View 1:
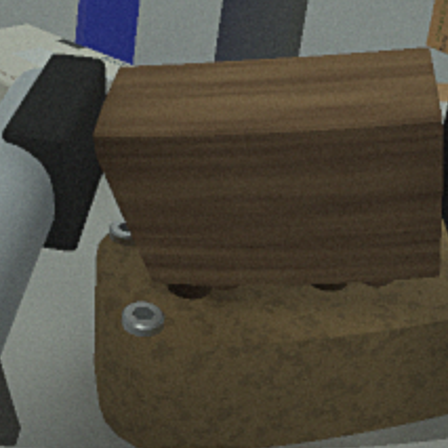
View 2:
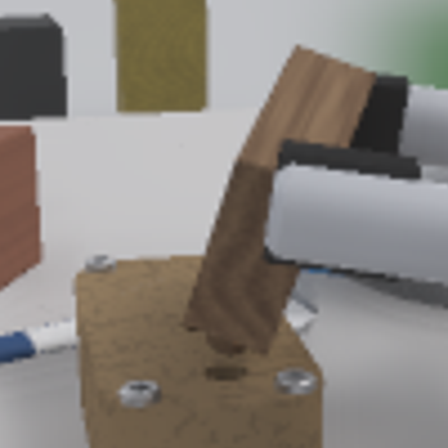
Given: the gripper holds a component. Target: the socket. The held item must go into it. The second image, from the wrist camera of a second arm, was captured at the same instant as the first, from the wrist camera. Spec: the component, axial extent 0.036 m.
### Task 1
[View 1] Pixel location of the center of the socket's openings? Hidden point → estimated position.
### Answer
[260, 283]

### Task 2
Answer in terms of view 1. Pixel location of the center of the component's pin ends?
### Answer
[301, 274]

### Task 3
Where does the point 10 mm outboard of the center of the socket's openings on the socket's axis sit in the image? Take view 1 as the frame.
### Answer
[268, 231]

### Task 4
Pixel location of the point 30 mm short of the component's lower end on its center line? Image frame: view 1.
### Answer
[270, 130]

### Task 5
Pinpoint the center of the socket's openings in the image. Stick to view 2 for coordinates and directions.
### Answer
[213, 347]

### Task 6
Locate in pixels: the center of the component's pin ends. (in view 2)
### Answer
[242, 304]

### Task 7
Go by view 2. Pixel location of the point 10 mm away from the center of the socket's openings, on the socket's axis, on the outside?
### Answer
[212, 287]

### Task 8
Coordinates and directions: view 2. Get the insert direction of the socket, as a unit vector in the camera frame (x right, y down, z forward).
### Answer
[0.04, 0.94, 0.34]

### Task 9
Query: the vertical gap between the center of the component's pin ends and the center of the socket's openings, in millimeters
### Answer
5.5 mm

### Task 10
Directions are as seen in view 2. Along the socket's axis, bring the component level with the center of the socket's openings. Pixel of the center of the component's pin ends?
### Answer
[242, 337]

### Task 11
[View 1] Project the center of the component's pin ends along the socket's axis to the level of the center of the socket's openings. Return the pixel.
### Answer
[295, 302]

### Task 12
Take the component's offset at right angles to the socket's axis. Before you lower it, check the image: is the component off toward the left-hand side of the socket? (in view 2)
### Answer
No

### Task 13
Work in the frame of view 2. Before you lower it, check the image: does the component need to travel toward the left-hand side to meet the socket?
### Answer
Yes

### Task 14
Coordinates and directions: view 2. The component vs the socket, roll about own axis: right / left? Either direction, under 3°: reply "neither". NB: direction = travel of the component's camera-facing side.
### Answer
Left

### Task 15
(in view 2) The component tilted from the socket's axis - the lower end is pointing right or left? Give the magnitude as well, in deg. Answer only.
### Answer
Left, 16°

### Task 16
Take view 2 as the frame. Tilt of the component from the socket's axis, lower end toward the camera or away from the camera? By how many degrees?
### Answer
Away, 19°

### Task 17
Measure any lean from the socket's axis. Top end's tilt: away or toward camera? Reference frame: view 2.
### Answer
toward

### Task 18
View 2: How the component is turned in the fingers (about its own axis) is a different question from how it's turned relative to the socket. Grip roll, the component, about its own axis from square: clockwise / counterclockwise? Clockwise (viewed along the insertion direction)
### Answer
Clockwise

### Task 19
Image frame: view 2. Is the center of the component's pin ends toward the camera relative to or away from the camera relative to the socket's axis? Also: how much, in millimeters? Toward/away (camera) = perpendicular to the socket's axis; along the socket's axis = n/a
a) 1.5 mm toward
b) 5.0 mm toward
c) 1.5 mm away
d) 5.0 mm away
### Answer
d

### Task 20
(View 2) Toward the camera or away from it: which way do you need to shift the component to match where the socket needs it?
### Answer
Toward
